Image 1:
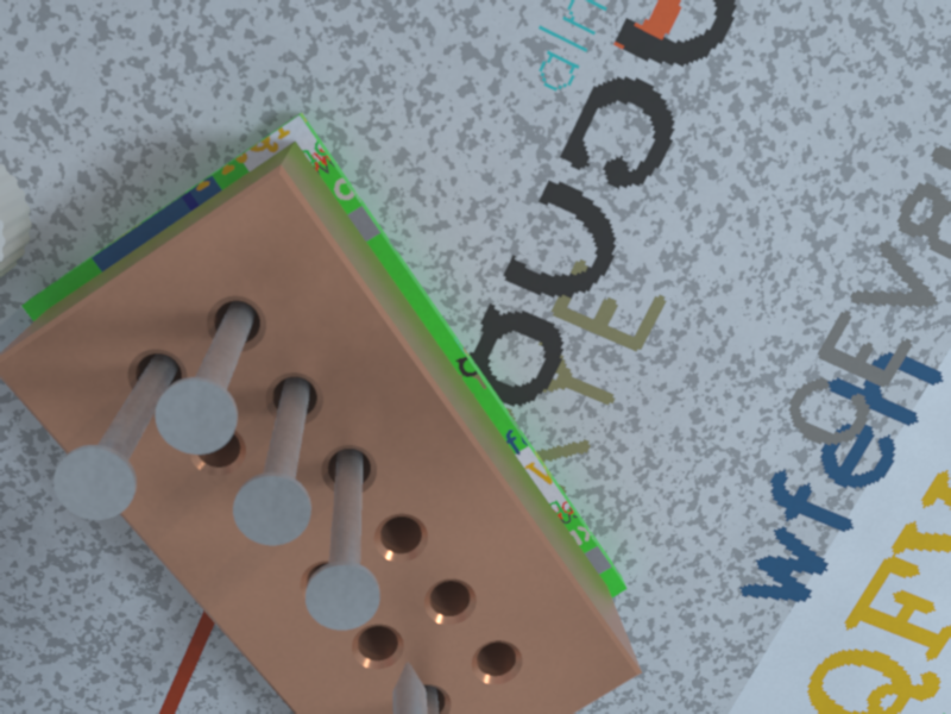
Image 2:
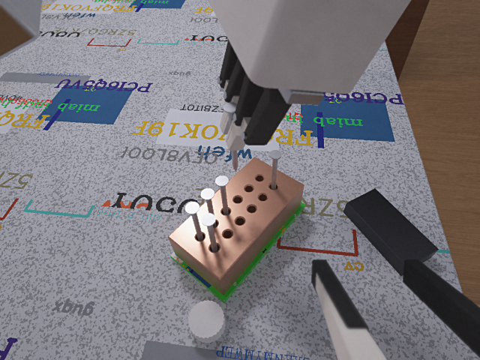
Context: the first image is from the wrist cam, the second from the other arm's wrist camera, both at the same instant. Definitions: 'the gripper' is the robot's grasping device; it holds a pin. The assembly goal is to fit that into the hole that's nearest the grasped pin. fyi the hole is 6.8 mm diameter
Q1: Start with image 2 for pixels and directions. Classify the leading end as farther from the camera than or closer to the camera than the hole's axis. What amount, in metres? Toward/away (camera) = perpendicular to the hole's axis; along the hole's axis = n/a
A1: 0.0000 m

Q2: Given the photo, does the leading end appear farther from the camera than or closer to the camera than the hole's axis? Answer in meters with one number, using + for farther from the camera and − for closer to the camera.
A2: 0.0000

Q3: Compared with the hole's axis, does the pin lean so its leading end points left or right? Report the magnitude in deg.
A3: 0.0°

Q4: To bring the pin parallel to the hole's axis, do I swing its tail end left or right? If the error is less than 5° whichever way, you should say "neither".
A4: neither

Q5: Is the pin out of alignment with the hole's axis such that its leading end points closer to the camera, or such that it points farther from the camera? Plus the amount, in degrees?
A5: 0.0°

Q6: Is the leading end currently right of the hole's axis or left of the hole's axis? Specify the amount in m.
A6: right, 0.0001 m
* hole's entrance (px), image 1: (401,538)
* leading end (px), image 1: (407,664)
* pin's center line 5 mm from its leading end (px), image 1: (409,687)
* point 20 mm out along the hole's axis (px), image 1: (404,604)
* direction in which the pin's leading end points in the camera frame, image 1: [-0.09, -0.31, 0.95]
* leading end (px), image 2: (235,171)
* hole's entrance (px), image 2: (237,199)
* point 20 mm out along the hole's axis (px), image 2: (236,183)
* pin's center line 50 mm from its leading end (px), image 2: (231,116)
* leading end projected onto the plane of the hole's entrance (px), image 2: (237,199)
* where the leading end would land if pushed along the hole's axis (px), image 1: (401,538)

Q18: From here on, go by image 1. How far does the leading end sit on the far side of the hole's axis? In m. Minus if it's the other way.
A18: 0.0001
